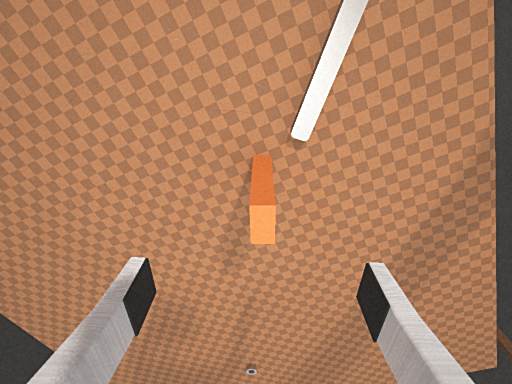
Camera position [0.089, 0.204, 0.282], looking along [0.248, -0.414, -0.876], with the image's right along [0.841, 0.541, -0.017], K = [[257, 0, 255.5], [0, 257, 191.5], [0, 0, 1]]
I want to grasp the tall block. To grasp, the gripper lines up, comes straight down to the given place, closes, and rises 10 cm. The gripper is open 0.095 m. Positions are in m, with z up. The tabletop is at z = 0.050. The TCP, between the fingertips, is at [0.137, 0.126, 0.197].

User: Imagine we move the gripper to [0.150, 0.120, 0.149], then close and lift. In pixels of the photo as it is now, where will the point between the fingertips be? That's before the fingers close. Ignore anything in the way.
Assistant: [269, 233]

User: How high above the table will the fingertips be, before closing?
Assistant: 0.099 m

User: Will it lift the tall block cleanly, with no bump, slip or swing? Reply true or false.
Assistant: false
